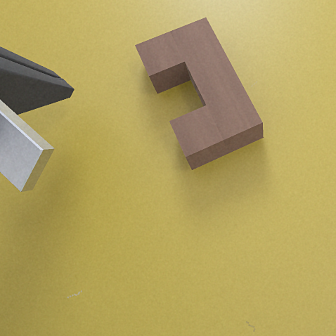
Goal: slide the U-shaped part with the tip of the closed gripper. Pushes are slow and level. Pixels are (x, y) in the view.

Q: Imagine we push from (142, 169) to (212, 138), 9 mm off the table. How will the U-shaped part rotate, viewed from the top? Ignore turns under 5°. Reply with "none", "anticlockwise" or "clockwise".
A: anticlockwise
